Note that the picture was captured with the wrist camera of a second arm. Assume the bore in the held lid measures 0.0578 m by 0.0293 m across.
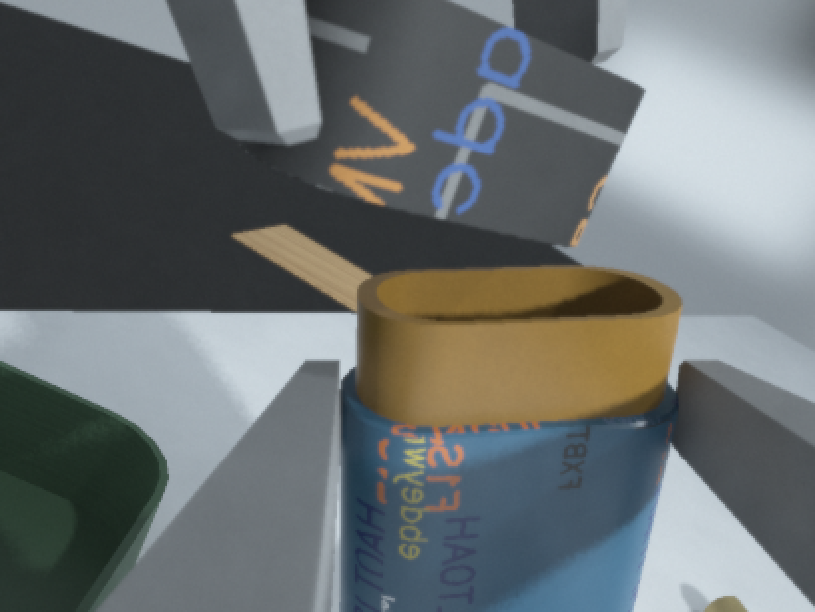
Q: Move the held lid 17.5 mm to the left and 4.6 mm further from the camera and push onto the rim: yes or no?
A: No. That move goes the wrong way. Tilt the held lid's tail end 17° to the left and 5° nearer to the camera, pivoting on its leading end. Twist it 21° clockwise, as seen from its tail end. Move the held lid 17.5 mm to the right and 4.6 mm further from the camera. Then slide it straight on.

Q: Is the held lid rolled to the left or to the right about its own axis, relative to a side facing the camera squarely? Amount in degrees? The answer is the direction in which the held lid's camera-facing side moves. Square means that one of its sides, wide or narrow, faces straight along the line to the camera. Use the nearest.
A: right, 36°

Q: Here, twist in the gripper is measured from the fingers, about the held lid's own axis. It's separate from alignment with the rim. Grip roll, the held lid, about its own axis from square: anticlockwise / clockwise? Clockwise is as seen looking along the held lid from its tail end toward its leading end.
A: clockwise
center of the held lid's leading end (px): (419, 195)
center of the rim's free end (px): (518, 292)
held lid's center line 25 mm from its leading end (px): (476, 34)
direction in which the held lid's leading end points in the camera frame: [-0.31, 0.88, 0.35]
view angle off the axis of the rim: 71°
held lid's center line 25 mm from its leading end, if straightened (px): (427, 25)
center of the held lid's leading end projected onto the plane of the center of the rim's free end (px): (414, 294)
